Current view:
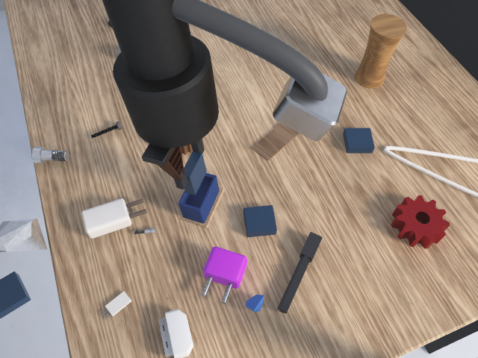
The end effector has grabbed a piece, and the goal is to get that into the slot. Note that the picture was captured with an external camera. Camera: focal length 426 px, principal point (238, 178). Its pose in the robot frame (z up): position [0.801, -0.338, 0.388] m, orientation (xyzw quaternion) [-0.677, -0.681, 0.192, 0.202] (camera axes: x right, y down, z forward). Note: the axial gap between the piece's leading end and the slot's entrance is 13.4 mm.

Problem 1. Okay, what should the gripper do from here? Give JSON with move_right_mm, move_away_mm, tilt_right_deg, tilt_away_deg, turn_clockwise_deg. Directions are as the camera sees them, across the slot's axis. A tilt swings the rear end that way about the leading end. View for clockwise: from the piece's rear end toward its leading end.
{"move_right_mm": -0.9, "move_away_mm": 0.8, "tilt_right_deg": 0, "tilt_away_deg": 0, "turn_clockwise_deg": 0}
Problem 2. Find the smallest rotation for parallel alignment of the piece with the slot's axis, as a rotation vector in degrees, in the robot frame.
[0, 0, 0]
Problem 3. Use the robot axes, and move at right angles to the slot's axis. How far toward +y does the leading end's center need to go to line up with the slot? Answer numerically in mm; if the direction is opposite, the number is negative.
-1
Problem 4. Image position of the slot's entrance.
(197, 189)
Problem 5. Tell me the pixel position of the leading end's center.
(196, 182)
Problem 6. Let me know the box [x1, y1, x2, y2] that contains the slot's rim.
[181, 172, 212, 207]
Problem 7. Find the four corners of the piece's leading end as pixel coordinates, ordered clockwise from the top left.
(197, 170), (206, 172), (195, 195), (186, 192)
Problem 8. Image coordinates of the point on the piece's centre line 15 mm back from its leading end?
(193, 173)
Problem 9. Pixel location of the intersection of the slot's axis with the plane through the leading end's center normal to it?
(195, 181)
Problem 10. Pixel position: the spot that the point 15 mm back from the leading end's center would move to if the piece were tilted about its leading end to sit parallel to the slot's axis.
(194, 173)
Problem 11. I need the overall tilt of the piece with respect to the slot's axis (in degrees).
0
